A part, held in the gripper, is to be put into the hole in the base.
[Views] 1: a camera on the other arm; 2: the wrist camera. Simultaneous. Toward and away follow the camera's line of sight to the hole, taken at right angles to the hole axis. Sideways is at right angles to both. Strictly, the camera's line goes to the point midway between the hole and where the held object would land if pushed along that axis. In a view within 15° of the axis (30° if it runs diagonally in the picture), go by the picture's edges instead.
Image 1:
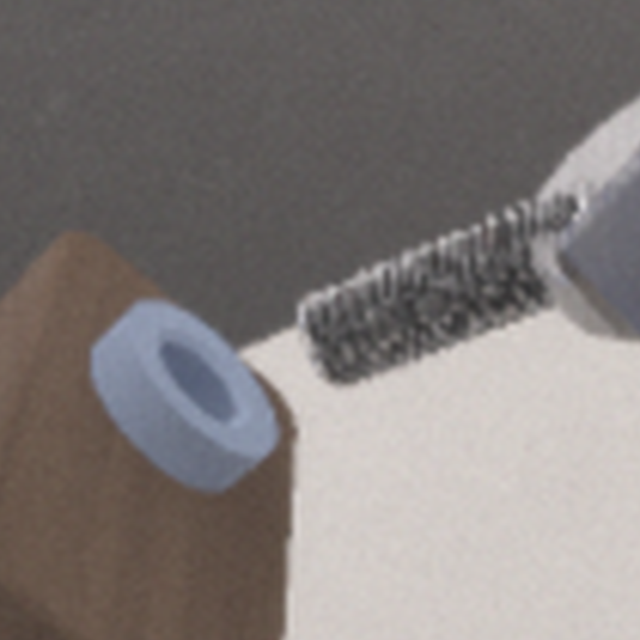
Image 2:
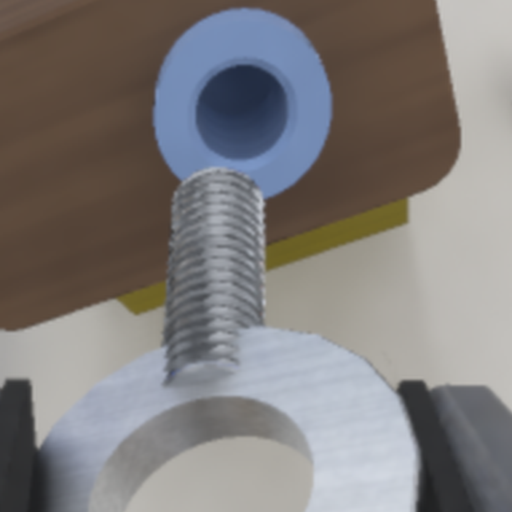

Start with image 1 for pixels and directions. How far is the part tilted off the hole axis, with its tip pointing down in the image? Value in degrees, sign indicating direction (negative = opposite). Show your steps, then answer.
Tip at (322, 343)
20 mm back along its center line: (522, 262)
If it were straight, that would be at (484, 200)
The difference has a component of 71.9 px down in the image
At about 11.25 px/mm, that's 71.9 / 11.25 = 6.4 mm
Its tail end leans asin(6.4 / 20) = 19° that way, so its tip points up in the image
Answer: -19
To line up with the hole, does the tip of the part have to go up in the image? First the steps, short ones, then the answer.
Tip at (322, 343), hole at (204, 376)
Gap along the axis ≈ 12.6 mm
Pushed straight in, it lands at (230, 424)
Its miss has a component of 53.5 px down in the image
Scale that way ≈ 10.01 px/mm
Offset = 53.5 / 10.01 = 5.3 mm
Answer: yes
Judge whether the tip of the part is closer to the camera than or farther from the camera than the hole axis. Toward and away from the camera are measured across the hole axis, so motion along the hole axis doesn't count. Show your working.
Image 1: tip at (322, 343), hole at (204, 376)
Image 2: tip at (217, 203), hole at (242, 116)
Let g be the gap along the axis, d the offset away from image 1's camera, and s the offset downward in image 1
s ≈ 5.3 mm
In image 1 it looks 10.3 mm out along the axis: 0.92 g + 0.4 d - 0.01 s = 10.3
In image 2 it looks -4.0 mm across the axis (right is positive): 0.98 d - 0.2 s = -4.0
Solving: g = 12.6 mm, d = -3.0 mm
Answer: closer
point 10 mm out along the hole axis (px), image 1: (274, 312)
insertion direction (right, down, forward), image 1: [-0.60, 0.57, 0.56]
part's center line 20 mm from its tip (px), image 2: (213, 340)
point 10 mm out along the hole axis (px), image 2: (246, 144)
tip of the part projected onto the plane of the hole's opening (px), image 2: (214, 164)
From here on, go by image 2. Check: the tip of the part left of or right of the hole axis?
left
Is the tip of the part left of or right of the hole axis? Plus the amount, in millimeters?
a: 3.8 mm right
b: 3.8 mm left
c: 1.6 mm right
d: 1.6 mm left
b
